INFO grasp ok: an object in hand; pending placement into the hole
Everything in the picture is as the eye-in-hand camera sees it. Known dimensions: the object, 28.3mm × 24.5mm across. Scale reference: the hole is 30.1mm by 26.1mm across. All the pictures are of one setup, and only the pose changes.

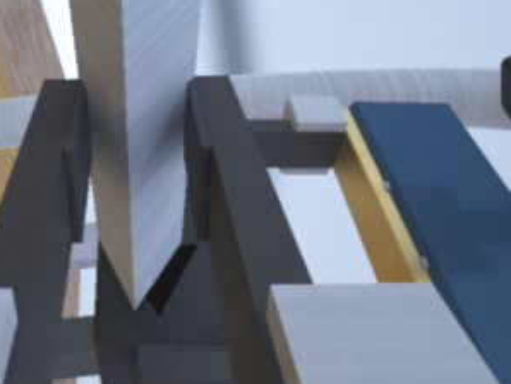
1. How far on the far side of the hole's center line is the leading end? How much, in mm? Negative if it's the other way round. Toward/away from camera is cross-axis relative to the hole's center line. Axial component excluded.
0.2

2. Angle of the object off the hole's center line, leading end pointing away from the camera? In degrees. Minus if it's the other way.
4

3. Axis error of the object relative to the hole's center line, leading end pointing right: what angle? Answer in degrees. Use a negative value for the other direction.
-1

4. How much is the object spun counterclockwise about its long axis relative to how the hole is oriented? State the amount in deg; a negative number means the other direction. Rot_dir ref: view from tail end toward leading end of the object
-4

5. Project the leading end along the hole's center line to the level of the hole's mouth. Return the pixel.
(138, 266)

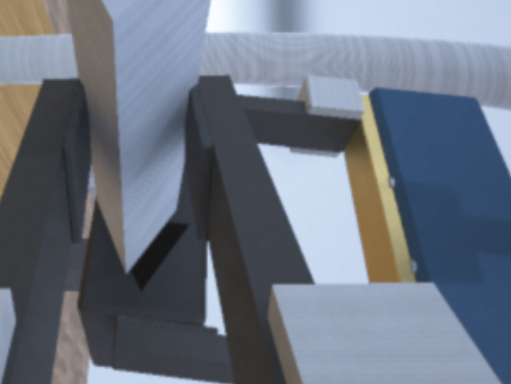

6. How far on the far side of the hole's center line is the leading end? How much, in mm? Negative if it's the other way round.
4.8

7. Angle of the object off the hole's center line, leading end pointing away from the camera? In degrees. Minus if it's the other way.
8

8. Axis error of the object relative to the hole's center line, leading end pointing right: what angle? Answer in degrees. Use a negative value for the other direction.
-1

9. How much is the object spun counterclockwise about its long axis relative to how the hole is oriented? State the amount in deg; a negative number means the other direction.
-2

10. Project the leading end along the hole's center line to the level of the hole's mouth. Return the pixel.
(133, 230)

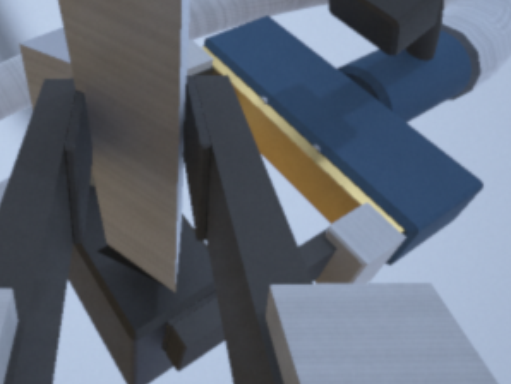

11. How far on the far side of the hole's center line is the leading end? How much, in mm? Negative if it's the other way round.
-5.5

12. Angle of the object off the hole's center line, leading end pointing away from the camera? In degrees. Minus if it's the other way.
3

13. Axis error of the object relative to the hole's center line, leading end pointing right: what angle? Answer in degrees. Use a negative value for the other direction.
3

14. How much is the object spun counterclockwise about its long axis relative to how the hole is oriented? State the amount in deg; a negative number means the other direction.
-10

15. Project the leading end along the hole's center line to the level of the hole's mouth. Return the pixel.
(153, 264)

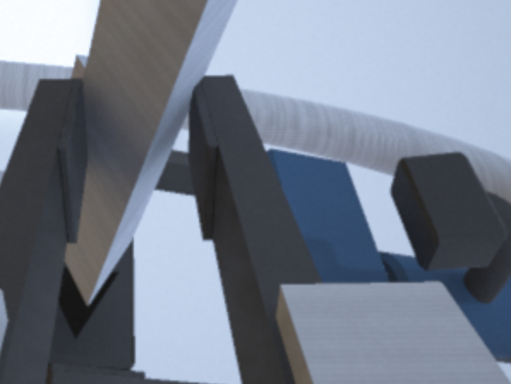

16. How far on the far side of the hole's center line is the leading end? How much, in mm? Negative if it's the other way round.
0.1

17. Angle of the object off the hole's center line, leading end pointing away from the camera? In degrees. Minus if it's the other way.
0

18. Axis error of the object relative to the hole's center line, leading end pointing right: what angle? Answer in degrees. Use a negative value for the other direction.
0

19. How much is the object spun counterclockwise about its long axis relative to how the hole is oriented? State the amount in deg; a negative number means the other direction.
0

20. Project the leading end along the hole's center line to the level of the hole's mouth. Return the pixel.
(78, 290)

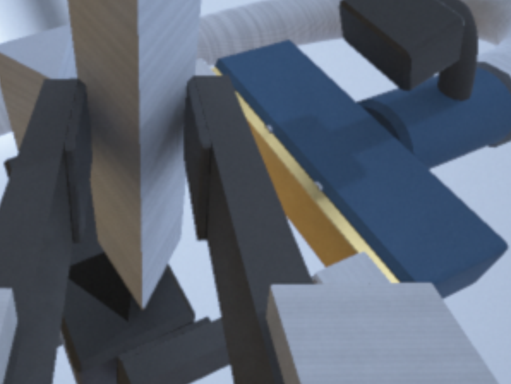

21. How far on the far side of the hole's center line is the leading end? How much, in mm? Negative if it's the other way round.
0.4

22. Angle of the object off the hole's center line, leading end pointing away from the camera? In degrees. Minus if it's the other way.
0

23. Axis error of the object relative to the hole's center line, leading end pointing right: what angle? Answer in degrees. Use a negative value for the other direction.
0

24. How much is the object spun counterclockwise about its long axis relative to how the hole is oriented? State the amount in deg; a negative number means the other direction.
-22

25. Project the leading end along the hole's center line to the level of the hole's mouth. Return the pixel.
(140, 271)

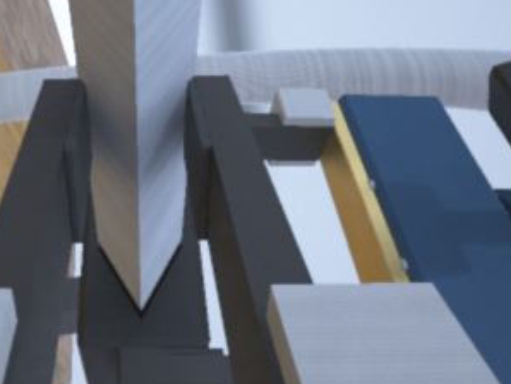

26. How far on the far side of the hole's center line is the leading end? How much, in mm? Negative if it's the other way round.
0.0

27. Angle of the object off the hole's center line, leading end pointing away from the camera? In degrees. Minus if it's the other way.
0

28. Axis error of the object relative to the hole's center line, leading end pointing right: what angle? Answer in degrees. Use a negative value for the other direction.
0

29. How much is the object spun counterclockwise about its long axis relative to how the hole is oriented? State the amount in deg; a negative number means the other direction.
0

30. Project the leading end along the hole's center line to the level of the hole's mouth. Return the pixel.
(140, 269)

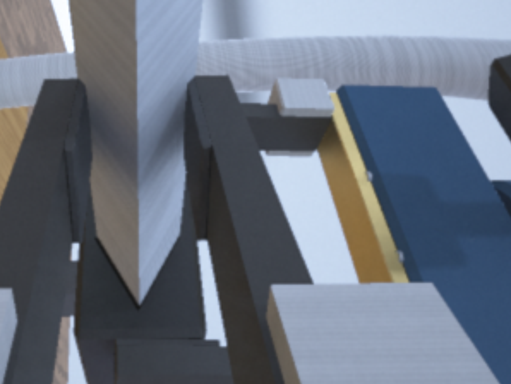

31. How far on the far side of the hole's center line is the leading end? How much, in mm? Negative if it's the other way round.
-0.1

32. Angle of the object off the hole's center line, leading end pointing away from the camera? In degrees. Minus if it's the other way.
0

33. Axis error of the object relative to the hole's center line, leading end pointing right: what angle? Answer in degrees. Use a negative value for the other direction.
0

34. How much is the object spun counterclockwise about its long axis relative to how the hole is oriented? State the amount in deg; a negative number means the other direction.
0

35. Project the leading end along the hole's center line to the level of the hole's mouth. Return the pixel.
(138, 260)

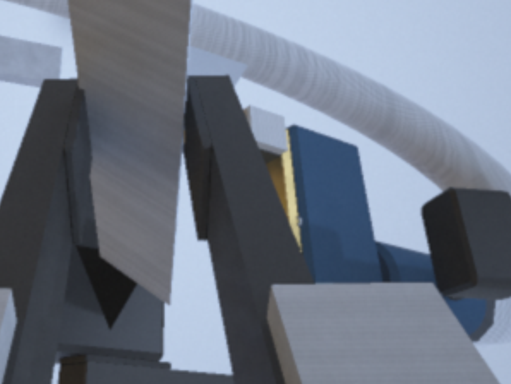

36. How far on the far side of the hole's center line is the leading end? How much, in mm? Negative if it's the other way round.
6.8

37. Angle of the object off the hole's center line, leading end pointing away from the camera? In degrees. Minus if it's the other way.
17

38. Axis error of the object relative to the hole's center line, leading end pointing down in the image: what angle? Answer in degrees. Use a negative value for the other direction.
26

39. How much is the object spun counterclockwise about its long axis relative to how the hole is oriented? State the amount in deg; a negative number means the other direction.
22

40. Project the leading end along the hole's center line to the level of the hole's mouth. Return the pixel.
(129, 269)
